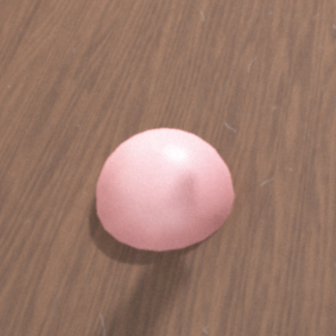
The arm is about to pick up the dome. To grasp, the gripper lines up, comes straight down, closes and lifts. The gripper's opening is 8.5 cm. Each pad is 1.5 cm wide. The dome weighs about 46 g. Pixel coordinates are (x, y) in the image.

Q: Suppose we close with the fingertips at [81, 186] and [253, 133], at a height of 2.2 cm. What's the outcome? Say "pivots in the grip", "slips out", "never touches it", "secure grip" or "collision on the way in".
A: slips out
